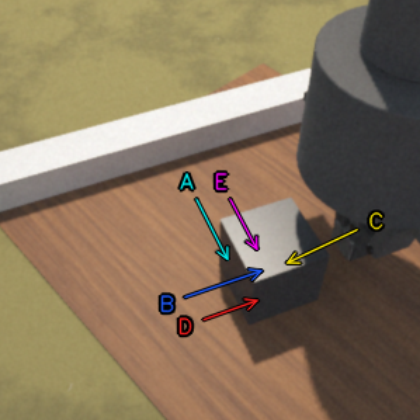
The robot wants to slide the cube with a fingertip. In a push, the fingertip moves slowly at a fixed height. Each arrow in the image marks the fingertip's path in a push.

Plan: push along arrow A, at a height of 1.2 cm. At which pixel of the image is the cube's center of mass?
(270, 260)

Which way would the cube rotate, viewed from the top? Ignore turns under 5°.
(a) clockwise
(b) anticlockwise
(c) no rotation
b
